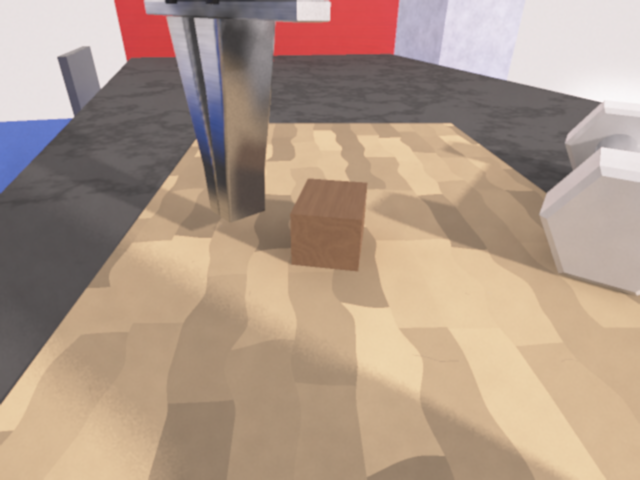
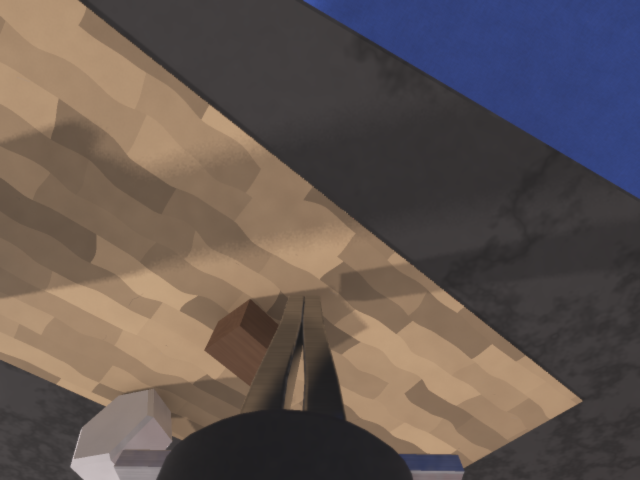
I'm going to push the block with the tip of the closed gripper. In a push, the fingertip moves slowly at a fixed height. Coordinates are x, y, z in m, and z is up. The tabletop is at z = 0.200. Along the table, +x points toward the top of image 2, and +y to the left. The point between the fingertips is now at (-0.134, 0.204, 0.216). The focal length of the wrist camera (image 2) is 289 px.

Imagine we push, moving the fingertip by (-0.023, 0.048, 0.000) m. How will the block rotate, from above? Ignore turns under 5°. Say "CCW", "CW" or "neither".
CCW

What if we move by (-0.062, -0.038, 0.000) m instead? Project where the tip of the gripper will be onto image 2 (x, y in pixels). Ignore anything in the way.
(359, 379)

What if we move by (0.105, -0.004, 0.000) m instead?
(308, 131)
